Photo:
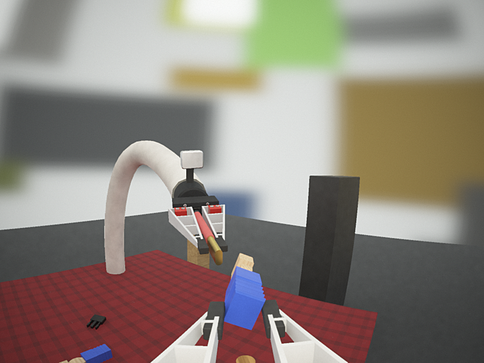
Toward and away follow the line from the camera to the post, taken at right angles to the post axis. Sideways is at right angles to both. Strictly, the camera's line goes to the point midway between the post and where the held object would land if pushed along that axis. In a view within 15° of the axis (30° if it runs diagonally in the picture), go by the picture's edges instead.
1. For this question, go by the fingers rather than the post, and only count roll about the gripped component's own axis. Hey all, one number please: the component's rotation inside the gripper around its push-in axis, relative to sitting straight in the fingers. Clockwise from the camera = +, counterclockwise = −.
23°
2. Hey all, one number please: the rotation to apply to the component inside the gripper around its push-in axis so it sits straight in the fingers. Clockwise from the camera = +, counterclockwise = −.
-23°
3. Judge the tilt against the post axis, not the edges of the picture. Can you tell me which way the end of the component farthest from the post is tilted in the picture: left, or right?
Left
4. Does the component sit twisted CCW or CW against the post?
It sits twisted 23° CW.
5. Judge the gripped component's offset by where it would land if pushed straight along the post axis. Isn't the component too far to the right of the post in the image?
Yes
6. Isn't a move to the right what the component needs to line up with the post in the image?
No
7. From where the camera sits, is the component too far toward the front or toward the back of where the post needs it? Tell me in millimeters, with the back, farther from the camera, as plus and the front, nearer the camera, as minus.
+19.2 mm
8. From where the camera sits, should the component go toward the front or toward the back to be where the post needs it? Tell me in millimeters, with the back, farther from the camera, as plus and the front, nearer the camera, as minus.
-19.2 mm
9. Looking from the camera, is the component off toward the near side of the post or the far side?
Far side
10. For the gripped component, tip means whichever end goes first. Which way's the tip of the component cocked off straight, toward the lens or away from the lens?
Away
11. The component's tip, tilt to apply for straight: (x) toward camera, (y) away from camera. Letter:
x
